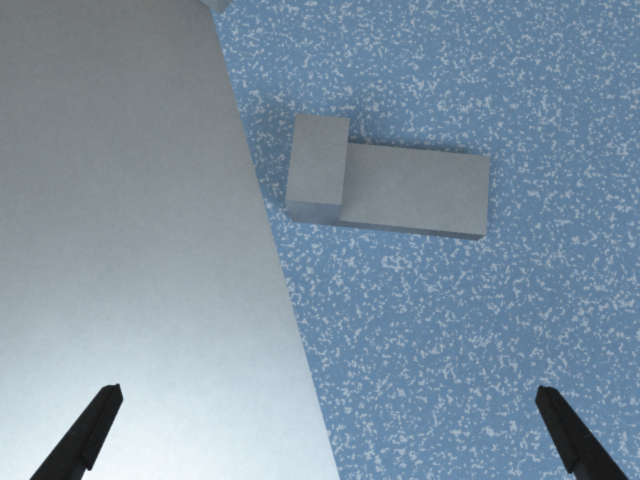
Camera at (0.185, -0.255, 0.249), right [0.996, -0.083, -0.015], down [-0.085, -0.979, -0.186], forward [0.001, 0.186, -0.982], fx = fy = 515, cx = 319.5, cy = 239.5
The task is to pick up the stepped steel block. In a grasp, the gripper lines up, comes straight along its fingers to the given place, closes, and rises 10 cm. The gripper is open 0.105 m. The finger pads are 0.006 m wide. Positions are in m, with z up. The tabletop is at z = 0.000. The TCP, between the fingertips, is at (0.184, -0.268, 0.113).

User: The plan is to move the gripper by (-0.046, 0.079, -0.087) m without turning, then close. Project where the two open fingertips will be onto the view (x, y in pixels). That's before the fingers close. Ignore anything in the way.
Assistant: (92, 197) and (326, 197)

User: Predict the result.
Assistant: A finger hits the stepped steel block on the way in.

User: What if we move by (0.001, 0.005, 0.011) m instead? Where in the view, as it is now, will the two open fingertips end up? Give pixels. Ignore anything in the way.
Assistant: (108, 373) and (557, 375)

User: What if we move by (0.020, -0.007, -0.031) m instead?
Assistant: (225, 400) and (565, 401)

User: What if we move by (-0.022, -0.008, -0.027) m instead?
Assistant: (85, 416) and (431, 417)
